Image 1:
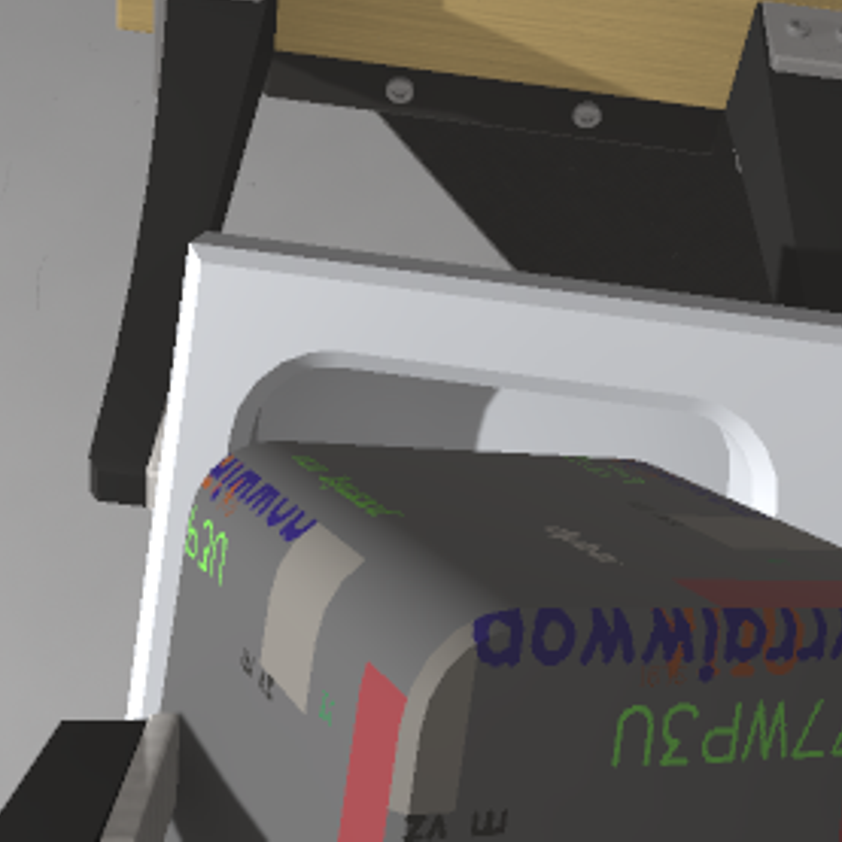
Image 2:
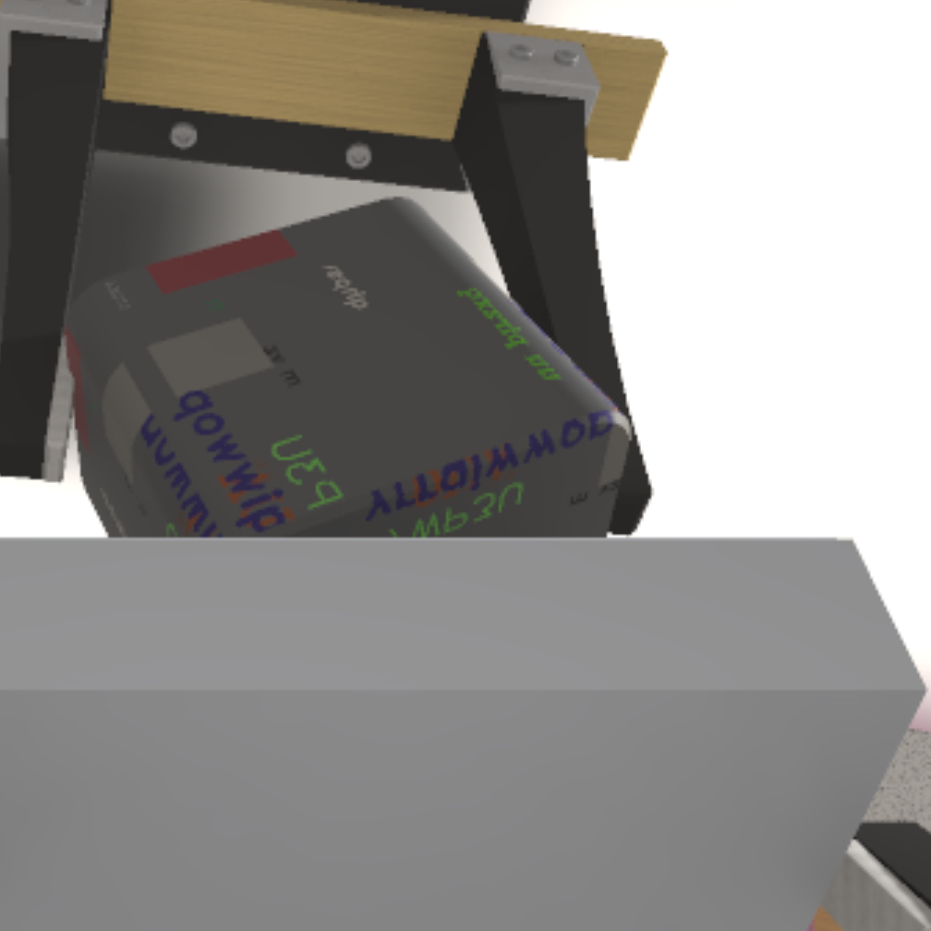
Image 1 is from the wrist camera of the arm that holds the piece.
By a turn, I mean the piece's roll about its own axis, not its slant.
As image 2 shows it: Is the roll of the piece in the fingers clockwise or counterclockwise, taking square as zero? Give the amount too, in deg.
Counterclockwise, 9°

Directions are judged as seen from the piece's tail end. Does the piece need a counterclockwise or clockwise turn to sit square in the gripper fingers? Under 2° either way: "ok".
Counterclockwise

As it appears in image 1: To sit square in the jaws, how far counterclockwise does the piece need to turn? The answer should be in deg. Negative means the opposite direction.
9
